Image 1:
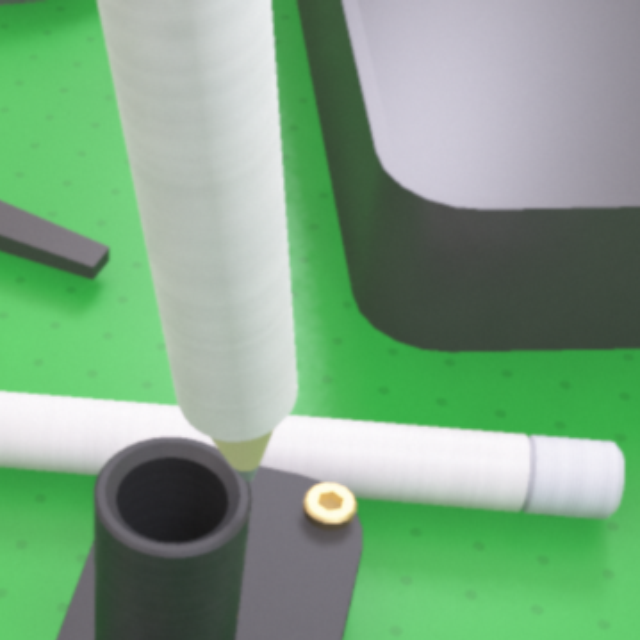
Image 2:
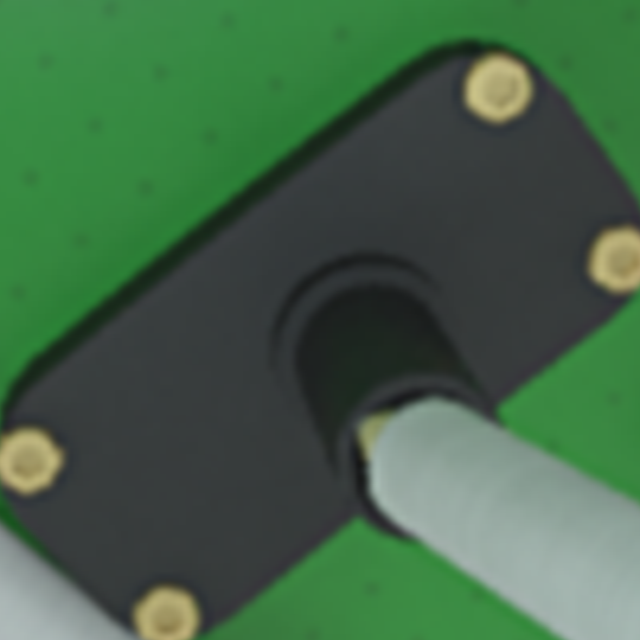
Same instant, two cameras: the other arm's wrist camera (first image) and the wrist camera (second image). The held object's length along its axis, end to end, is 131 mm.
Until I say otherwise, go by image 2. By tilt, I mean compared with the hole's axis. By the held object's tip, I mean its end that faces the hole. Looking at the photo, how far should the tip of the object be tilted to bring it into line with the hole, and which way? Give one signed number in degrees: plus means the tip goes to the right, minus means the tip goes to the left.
13°

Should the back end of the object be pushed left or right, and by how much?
Left, 13°

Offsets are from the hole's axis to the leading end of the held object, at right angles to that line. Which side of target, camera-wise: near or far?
Near.

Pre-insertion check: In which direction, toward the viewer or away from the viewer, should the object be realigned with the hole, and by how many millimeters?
Away from the viewer, 6.6 mm

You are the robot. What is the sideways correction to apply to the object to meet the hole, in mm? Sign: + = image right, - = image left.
+3.4 mm
